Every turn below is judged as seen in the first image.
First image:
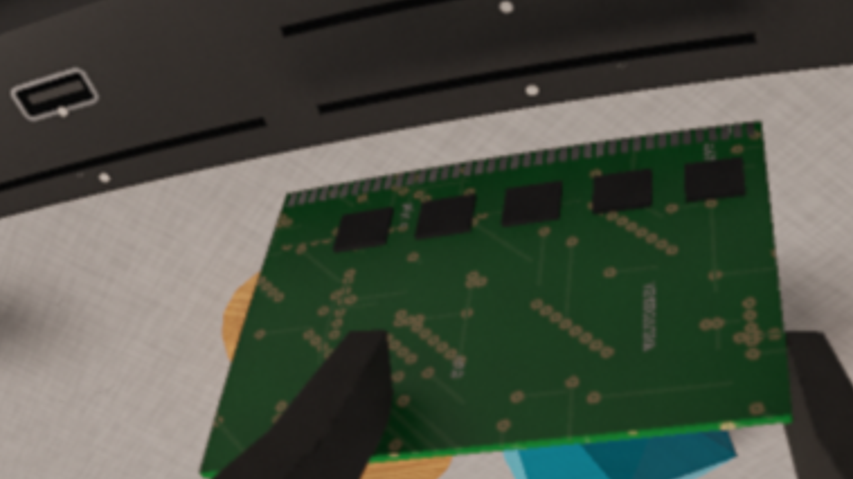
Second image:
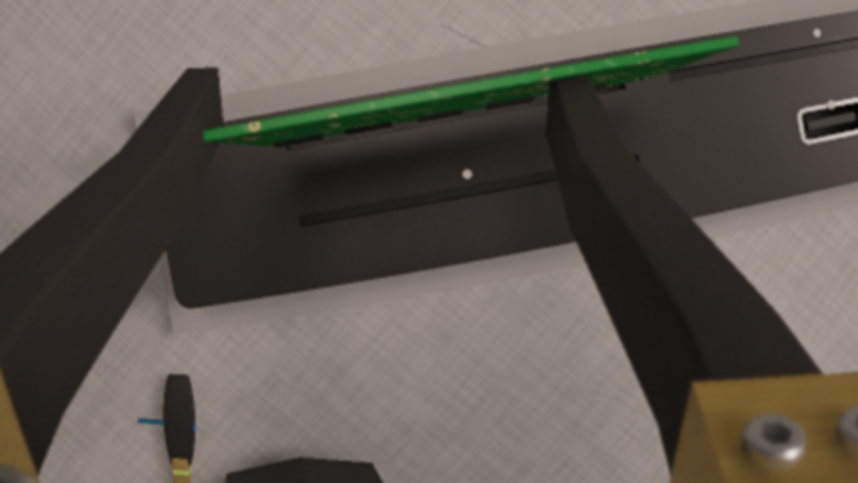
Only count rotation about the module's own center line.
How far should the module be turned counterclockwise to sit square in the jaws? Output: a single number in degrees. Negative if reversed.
-10.5

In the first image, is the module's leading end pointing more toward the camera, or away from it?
away
